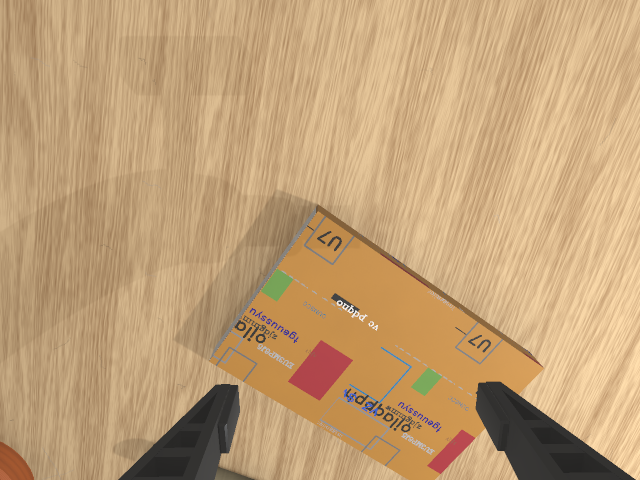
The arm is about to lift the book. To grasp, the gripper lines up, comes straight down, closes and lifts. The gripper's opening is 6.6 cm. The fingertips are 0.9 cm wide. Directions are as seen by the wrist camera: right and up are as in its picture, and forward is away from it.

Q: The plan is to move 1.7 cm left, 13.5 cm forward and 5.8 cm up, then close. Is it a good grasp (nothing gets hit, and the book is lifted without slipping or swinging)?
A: No.
